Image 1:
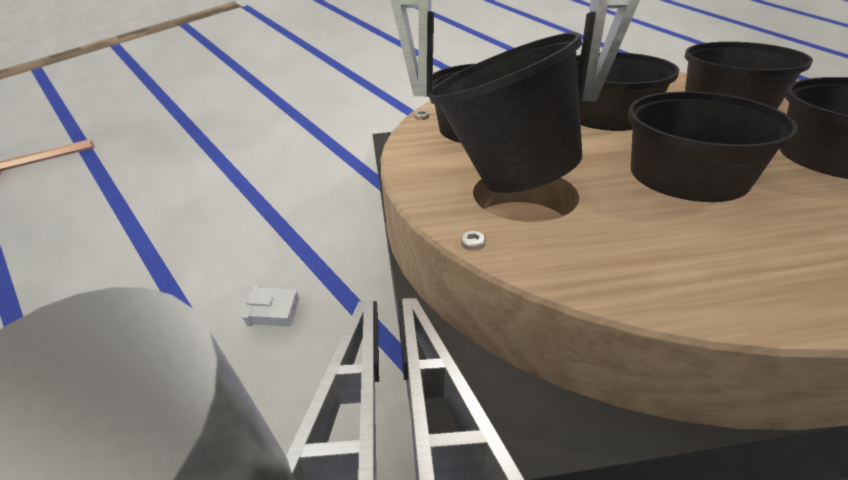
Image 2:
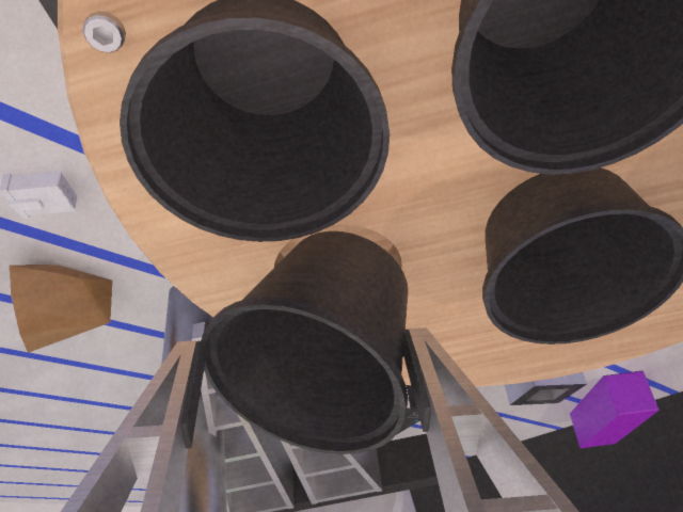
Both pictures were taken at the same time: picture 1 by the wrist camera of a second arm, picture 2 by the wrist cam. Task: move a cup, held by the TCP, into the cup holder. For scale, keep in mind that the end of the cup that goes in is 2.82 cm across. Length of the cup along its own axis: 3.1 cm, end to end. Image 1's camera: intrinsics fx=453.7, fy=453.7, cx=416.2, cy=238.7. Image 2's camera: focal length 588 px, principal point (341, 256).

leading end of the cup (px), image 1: (532, 168)
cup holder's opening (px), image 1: (525, 193)
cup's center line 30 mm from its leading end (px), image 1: (500, 66)
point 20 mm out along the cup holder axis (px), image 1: (531, 128)
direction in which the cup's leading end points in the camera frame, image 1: [0.38, 0.83, 0.41]
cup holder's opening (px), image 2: (338, 271)
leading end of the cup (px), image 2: (346, 282)
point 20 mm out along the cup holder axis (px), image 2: (342, 340)
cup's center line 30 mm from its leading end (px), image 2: (299, 384)
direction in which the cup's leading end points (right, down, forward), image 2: [0.30, -0.60, 0.74]
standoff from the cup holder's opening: 0.6 cm
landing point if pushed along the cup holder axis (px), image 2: (345, 262)
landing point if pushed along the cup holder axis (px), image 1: (529, 187)
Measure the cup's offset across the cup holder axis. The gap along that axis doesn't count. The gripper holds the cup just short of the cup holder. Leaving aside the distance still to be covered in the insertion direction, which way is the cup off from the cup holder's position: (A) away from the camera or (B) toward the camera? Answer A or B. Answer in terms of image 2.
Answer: B
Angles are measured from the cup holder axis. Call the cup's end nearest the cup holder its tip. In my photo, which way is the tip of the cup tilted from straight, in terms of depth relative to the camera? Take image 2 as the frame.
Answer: Away from the camera
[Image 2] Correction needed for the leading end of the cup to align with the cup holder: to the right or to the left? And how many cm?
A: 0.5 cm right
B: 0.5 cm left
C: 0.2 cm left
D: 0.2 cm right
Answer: C
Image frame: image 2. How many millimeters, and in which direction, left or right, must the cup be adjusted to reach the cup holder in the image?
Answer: 2 mm, left
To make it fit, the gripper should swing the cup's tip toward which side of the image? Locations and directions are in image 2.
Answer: Left
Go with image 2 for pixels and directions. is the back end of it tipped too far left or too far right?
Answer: left
